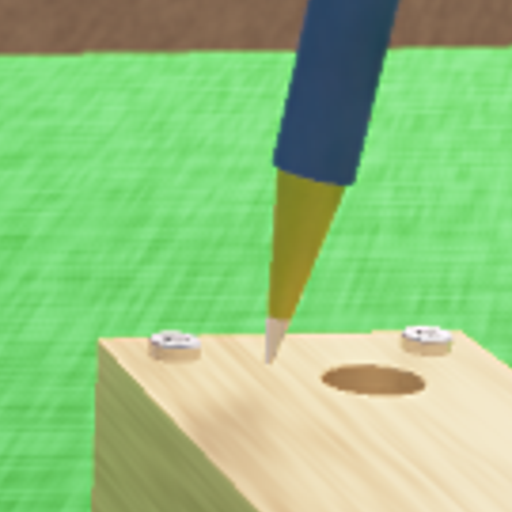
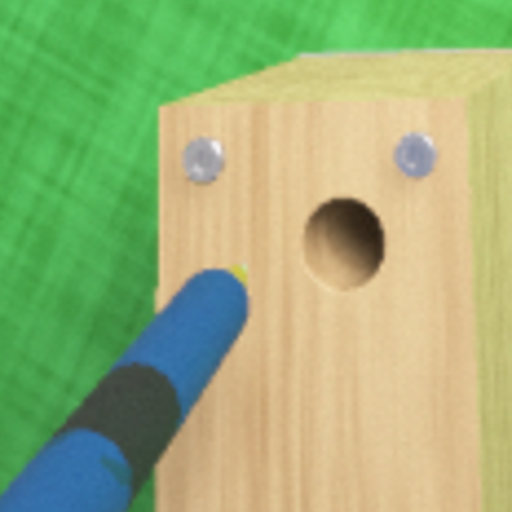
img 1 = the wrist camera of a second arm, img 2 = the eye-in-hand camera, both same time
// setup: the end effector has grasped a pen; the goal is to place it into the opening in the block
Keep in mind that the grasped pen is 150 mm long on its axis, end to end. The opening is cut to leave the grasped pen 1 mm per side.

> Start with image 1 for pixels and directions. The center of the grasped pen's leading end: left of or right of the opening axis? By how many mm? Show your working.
Leading end at x=268, y=363, opening at x=372, y=379
Gap along the axis ≈ 2.1 mm
Pushed straight in, it lands at x=266, y=388
Its miss has a component of 105.1 px left
Scale that way ≈ 11.66 px/mm
Offset = 105.1 / 11.66 = 9.0 mm
Answer: left, 9.0 mm
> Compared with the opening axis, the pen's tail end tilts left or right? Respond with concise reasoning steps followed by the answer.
Leading end at x=268, y=363
20 mm back along its center line: x=325, y=122
If it were straight, that would be at x=285, y=117
The difference has a component of 40.0 px right
At about 12.36 px/mm, that's 40.0 / 12.36 = 3.2 mm
Its tail end leans asin(3.2 / 20) = 9° that way, so its leading end points left
Answer: right
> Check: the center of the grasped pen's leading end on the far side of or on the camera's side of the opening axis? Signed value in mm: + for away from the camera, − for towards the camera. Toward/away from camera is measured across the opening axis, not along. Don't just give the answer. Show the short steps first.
Image 1: leading end at x=268, y=363, opening at x=372, y=379
Image 2: leading end at x=243, y=266, opening at x=342, y=244
Let g be the gap along the axis, d the offset away from image 1's camera, and s the offset to the right in image 1
s ≈ -9.0 mm
In image 1 it looks 0.6 mm out along the axis: 0.96 g + 0.27 d + 0.01 s = 0.6
In image 2 it looks 9.5 mm out along the axis: 0.35 g - 0.77 d - 0.53 s = 9.5
Solving: g = 2.2 mm, d = -5.2 mm
Answer: -5.2
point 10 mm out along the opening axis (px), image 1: x=383, y=263
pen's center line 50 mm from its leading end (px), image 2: x=113, y=441
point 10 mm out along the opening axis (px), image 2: x=313, y=268
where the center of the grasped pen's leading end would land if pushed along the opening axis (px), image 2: x=250, y=261
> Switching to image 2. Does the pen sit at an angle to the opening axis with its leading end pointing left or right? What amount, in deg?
left, 10°
